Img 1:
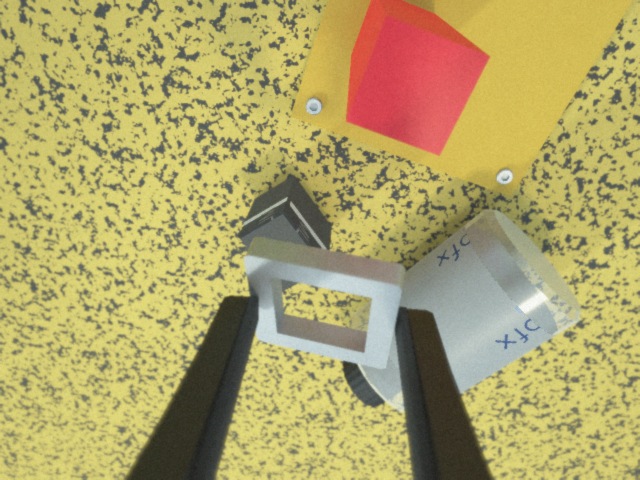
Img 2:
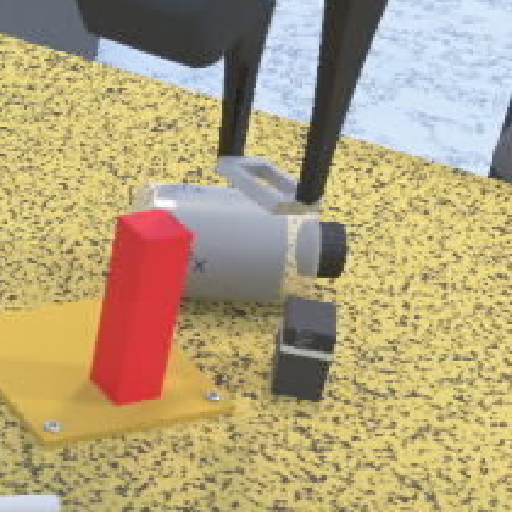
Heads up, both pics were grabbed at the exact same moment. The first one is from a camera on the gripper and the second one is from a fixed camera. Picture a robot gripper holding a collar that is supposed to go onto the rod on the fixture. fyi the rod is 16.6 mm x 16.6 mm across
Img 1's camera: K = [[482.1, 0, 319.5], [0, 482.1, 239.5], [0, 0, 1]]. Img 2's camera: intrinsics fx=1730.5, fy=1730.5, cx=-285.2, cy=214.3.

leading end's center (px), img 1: (326,296)
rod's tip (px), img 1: (414,90)
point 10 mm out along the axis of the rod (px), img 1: (422,108)
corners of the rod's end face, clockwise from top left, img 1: (386,15), (490,56), (439,156), (345,121)
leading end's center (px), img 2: (264,191)
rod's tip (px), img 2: (155,224)
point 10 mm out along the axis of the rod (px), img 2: (161,195)
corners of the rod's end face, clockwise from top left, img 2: (118,215), (164,208), (193,233), (146,240)
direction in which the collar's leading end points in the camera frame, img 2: [-0.36, 0.83, 0.43]
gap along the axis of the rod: 6.6 mm
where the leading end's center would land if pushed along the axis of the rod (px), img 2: (260,210)
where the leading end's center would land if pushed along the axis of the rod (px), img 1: (328,275)
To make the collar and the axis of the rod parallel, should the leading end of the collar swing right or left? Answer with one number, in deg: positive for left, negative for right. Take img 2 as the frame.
-17
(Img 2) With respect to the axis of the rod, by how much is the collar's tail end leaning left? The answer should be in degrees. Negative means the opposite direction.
-17
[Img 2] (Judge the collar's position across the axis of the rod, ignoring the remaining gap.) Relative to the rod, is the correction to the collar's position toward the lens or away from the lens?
Toward the lens
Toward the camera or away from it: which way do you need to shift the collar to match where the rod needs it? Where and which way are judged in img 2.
Toward
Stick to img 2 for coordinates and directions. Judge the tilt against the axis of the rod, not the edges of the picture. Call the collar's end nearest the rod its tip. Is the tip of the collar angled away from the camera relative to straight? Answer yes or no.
no
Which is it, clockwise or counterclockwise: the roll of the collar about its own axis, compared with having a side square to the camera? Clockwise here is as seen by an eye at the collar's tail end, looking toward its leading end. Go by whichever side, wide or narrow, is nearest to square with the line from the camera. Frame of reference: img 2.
clockwise
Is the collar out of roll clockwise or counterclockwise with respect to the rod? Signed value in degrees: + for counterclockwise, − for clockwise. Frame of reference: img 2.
16
